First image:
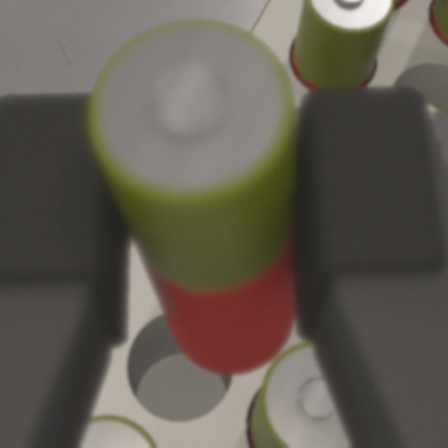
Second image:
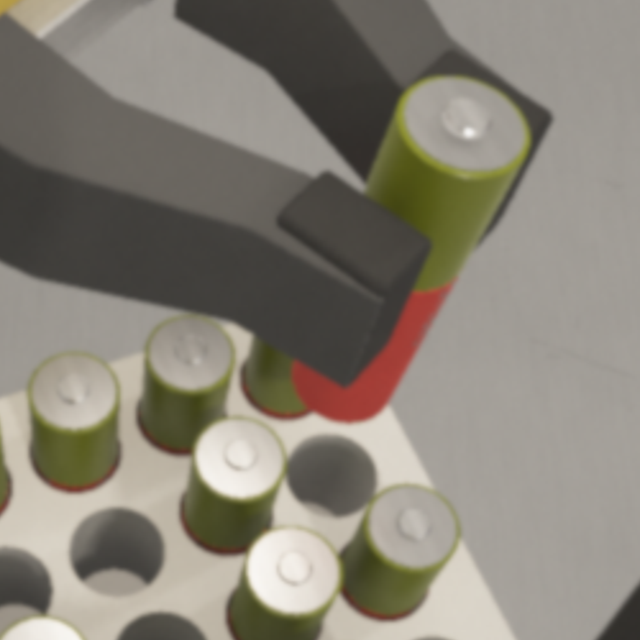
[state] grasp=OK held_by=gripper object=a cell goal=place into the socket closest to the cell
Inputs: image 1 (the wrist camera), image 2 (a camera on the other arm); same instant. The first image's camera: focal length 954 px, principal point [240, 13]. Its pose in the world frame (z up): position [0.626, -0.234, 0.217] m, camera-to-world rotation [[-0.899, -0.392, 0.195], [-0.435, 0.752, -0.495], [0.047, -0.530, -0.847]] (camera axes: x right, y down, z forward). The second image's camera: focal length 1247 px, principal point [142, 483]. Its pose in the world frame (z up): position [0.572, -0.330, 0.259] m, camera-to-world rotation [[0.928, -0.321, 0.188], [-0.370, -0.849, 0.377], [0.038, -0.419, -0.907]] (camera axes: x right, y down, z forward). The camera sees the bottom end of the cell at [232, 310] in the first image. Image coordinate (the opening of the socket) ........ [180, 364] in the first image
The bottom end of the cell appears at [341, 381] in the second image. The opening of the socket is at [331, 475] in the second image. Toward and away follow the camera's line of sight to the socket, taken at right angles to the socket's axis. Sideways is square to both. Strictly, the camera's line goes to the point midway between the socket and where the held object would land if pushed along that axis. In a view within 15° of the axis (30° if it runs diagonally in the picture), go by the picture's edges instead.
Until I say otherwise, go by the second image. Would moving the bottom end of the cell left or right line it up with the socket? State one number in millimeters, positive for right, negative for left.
3.8
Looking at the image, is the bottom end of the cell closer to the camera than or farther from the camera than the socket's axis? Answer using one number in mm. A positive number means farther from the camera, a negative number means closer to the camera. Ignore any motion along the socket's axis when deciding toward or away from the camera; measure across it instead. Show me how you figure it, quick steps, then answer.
Tip at [341, 381], socket at [331, 475]
Gap along the axis ≈ 37.3 mm
Pushed straight in, it lands at [300, 492]
Its miss has a component of 27.2 px closer to the camera
Scale that way ≈ 5.34 px/mm
Offset = 27.2 / 5.34 = 5.1 mm
Answer: -5.1
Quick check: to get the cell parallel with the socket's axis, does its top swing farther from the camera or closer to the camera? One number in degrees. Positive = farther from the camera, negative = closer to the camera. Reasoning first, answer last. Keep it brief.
Tip at [341, 381]
50 mm back along its center line: [464, 123]
If it were straight, that would be at [429, 143]
The difference has a component of 31.6 px farther from the camera
At about 7.45 px/mm, that's 31.6 / 7.45 = 4.2 mm
Its top leans asin(4.2 / 50) = 5° that way, so its tip points closer to the camera
Answer: -5
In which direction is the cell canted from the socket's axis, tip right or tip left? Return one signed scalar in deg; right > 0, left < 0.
-3
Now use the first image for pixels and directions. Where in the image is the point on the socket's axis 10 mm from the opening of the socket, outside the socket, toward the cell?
[180, 348]
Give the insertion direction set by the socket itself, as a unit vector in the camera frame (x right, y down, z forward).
[-0.05, 0.53, 0.85]
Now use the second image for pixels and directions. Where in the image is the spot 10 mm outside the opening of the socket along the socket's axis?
[342, 448]
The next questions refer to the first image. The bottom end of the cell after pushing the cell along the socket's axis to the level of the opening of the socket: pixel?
[221, 378]
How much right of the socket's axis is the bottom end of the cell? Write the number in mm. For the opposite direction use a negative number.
6.1
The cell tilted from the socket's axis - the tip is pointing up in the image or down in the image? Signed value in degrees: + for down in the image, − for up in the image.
1
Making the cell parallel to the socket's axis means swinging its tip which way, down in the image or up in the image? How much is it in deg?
1 degree up
